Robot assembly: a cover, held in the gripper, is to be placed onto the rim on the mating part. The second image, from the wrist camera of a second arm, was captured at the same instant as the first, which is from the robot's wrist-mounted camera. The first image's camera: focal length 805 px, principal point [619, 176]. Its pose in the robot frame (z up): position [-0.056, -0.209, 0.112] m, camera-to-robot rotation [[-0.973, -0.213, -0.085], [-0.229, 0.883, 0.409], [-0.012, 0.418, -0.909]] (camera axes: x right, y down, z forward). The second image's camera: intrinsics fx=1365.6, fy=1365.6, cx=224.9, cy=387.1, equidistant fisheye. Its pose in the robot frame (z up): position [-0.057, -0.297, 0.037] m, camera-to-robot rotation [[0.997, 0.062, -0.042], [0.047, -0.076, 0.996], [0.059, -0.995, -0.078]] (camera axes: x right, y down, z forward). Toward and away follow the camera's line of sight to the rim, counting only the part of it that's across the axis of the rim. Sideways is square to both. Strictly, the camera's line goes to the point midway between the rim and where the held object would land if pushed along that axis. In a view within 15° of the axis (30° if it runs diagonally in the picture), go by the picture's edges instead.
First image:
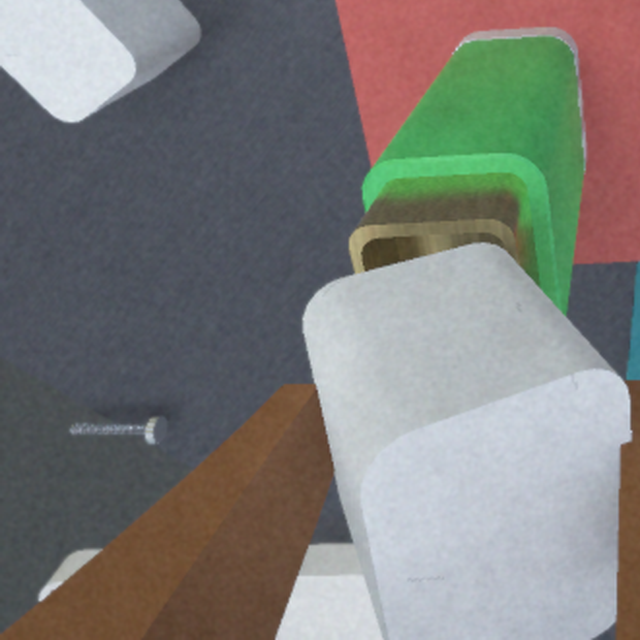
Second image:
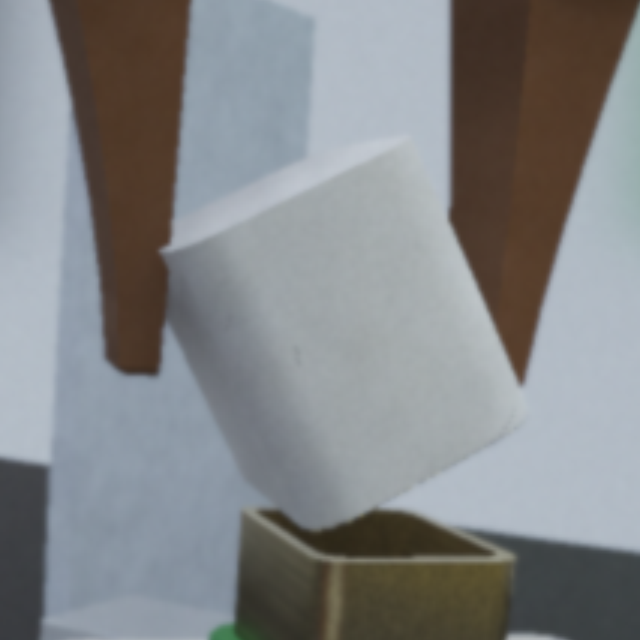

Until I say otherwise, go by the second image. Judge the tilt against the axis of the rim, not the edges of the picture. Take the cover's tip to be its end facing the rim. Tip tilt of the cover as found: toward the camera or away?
As found, the tip is tilted 12.0° away from the camera.

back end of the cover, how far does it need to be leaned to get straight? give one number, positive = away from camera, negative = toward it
+12.0°

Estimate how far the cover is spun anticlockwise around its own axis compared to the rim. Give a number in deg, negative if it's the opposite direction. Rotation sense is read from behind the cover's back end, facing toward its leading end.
-2.6

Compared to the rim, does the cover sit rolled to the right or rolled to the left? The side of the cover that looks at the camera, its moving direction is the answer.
left

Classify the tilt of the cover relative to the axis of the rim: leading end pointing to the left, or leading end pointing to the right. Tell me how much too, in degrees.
27.2° right

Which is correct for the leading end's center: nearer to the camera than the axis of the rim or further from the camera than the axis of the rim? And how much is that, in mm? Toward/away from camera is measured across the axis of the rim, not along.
3 mm further

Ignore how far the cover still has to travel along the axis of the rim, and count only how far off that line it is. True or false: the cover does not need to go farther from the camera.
True
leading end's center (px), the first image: [427, 381]
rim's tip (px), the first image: [446, 323]
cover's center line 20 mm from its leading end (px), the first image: [472, 465]
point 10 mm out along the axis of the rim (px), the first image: [432, 363]
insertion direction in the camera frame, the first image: [0.01, -0.42, 0.91]
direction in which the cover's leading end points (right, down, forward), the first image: [-0.48, -0.33, 0.81]
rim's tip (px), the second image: [369, 531]
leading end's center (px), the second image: [376, 447]
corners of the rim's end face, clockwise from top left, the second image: [234, 505], [409, 507], [526, 560], [319, 562]
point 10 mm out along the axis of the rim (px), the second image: [375, 451]
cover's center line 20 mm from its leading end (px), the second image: [310, 303]
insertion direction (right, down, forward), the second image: [-0.06, 1.00, 0.08]
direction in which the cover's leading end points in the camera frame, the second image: [0.42, 0.88, 0.20]
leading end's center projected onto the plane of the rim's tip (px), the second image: [370, 526]
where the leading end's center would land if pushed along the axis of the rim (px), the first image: [442, 339]
